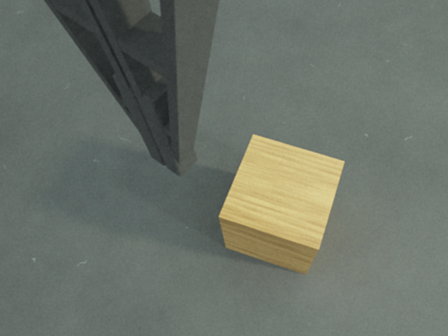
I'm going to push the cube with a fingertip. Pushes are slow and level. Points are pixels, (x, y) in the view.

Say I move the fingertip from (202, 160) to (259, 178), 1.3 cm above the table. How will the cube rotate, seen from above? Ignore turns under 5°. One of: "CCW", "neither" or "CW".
CW
